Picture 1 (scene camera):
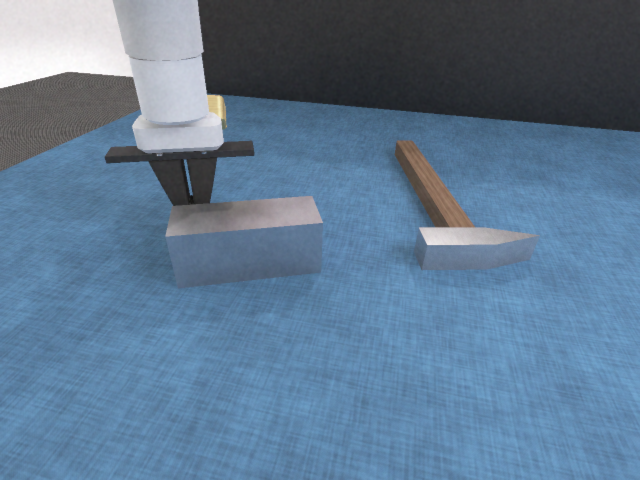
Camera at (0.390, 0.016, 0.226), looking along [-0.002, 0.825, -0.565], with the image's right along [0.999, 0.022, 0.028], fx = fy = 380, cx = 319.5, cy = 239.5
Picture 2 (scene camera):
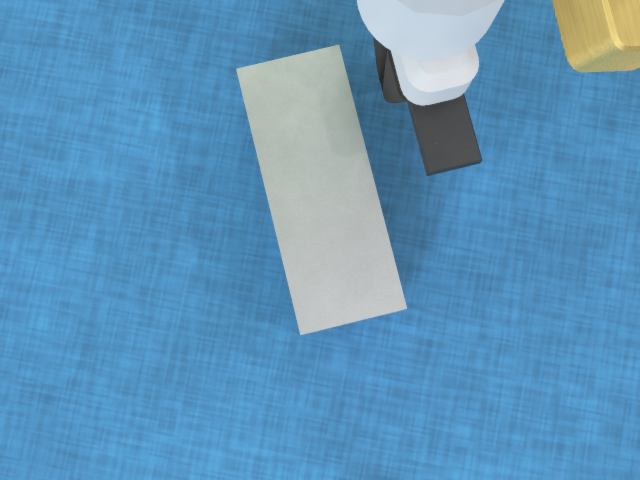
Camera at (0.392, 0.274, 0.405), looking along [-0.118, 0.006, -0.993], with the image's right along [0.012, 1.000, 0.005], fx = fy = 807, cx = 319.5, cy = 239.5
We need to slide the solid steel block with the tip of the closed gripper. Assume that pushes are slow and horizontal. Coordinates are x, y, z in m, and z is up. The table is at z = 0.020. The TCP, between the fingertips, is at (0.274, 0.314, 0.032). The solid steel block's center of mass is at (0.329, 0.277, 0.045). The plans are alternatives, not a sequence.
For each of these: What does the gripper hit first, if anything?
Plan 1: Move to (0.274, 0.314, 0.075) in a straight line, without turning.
Nothing
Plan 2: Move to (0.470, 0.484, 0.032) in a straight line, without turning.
Nothing
